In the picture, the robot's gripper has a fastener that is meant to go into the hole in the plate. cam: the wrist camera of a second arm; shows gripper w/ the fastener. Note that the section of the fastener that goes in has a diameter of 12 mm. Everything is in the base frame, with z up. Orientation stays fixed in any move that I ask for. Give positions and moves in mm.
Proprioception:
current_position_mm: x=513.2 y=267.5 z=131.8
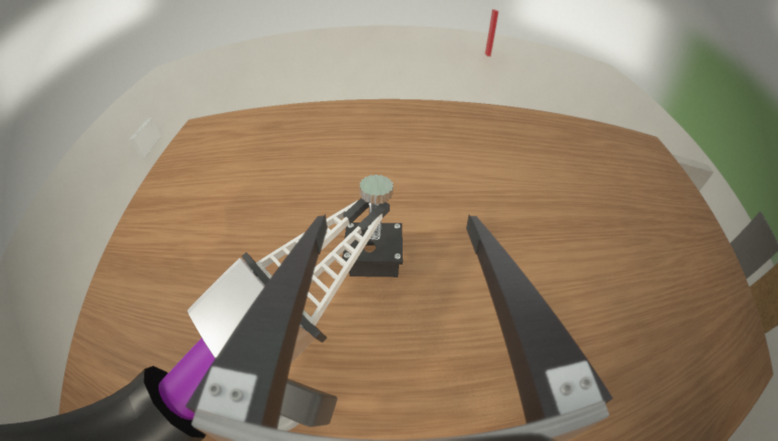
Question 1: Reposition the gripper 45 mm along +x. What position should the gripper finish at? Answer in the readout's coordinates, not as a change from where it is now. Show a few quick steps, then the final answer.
Now at x=513.2 y=267.5 z=131.8
Move by x=45.0 y=0.0 z=0.0
x: 513.2 + 45.0 = 558.2
y: 267.5 + 0.0 = 267.5
z: 131.8 + 0.0 = 131.8
Final answer: x=558.2 y=267.5 z=131.8
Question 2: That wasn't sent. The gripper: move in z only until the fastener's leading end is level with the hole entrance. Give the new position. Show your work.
Now at x=513.2 y=267.5 z=131.8
Move by x=0.0 y=0.0 z=-14.1
x: 513.2 + 0.0 = 513.2
y: 267.5 + 0.0 = 267.5
z: 131.8 - 14.1 = 117.7
Final answer: x=513.2 y=267.5 z=117.7
